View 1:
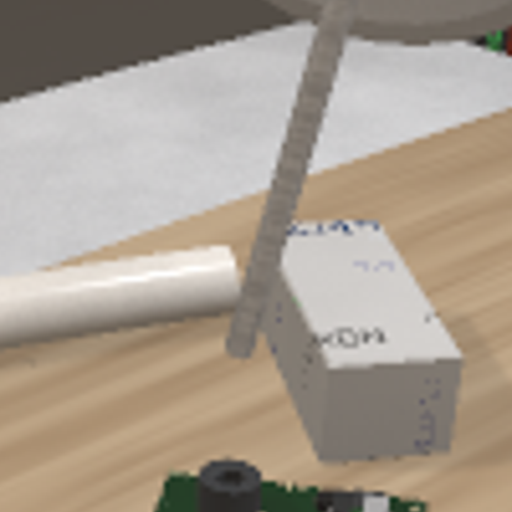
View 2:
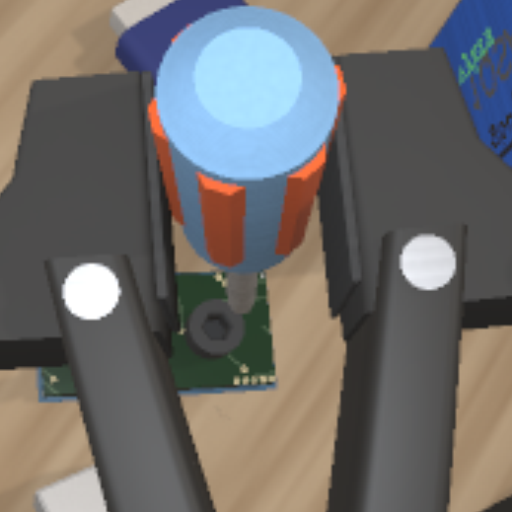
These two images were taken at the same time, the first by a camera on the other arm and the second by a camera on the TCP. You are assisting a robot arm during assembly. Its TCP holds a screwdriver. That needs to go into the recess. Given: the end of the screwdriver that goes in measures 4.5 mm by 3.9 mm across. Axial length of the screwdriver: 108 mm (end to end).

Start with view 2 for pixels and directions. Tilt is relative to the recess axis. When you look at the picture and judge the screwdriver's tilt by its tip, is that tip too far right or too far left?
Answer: The tip is too far right.
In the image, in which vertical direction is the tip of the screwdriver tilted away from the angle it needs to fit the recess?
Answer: Up
